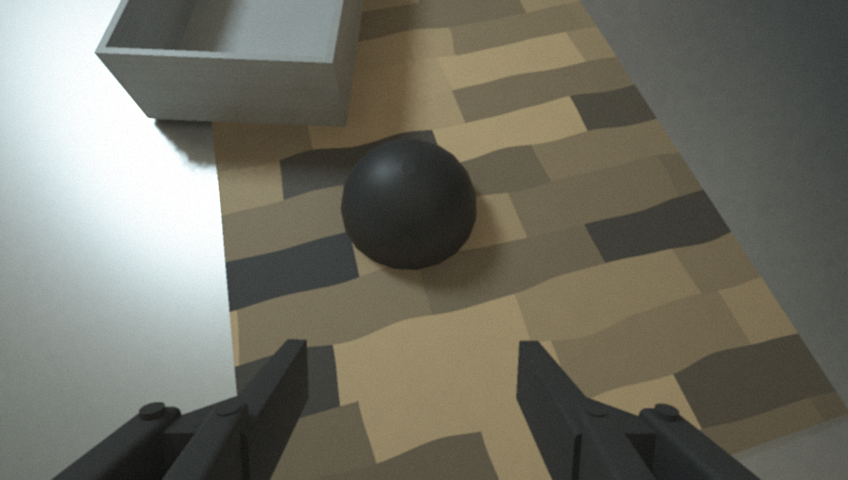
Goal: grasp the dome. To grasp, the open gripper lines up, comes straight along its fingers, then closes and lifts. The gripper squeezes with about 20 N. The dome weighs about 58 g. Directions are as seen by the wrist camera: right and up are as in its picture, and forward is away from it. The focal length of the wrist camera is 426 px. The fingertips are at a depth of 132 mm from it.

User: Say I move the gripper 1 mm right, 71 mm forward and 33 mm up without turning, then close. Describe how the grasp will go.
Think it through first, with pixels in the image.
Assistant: Open fingertips: (351, 255) and (487, 256)
Their height above the table: 11 mm
Way in: clear.
The fingers overlap it by 6 mm from their tips.
They only catch its edge, so the first finger pushes it aside.
Answer: A finger catches its edge, and pushes it aside.

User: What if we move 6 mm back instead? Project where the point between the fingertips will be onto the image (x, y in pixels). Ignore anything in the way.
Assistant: (412, 375)

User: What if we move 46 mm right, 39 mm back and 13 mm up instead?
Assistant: (620, 363)

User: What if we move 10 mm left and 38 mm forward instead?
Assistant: (390, 340)

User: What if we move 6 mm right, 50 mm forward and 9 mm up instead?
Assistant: (429, 312)
